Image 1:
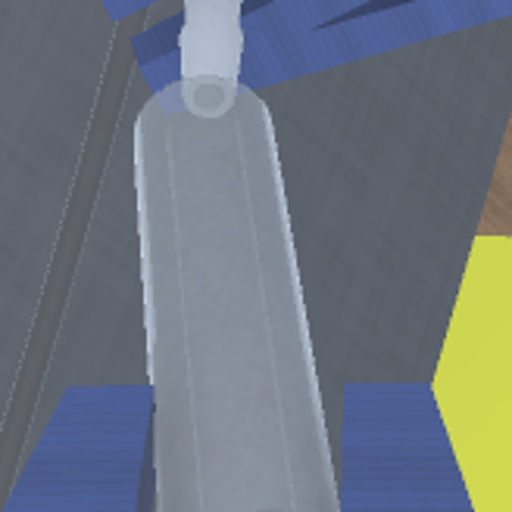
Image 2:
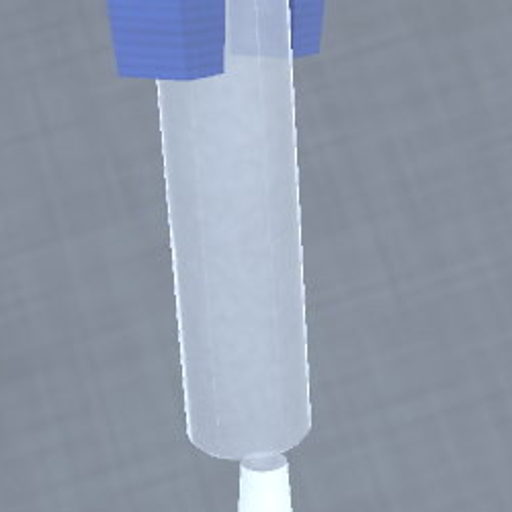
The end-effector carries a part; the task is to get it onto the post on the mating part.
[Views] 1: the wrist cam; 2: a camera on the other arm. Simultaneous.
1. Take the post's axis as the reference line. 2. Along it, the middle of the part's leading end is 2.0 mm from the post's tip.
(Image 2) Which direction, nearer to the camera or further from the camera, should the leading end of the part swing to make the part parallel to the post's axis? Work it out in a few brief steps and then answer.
If it were straight, the part would be seen about 65° from end-on
It's seen about 60° from end-on
Its rear end leans 65 - 60 = 5° nearer to the camera, so its leading end points further from the camera
So: Nearer
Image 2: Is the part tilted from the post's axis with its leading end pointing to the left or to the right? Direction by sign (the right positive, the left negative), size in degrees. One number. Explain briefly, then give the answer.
Leading end at (249, 430)
20 mm back along its center line: (231, 167)
If it were straight, that would be at (243, 160)
The difference has a component of 11.8 px to the left
At about 14.83 px/mm, that's 11.8 / 14.83 = 0.8 mm
Its rear end leans asin(0.8 / 20) = 2° that way, so its leading end points to the right
So: 2
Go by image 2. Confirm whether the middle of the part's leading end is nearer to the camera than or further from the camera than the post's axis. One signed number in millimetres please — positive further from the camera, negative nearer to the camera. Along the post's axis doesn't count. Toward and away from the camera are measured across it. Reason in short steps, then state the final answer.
Image 2: leading end at (249, 430), post at (264, 461)
Image 1: leading end at (203, 131), post at (208, 96)
Let g be the gap along the axis, d the offset away from image 2's camera, and s the offset to the right in image 2
s ≈ -1.0 mm
In image 2 it looks 2.2 mm out along the axis: 0.9 g + 0.44 d = 2.2
In image 1 it looks -0.3 mm across the axis (right is positive): -0.85 d - 0.53 s = -0.3
Solving: g = 2.0 mm, d = 1.0 mm
So: 1.0
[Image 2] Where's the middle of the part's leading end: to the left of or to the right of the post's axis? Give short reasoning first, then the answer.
Leading end at (249, 430), post at (264, 461)
Gap along the axis ≈ 2.0 mm
Pushed straight on, it lands at (250, 456)
Its miss has a component of 13.5 px to the left
Scale that way ≈ 13.89 px/mm
Offset = 13.5 / 13.89 = 1.0 mm
So: Left
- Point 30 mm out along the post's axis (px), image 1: (194, 423)
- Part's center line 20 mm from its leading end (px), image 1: (227, 336)
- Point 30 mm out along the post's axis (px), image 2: (255, 46)
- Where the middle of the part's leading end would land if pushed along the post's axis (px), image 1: (203, 113)
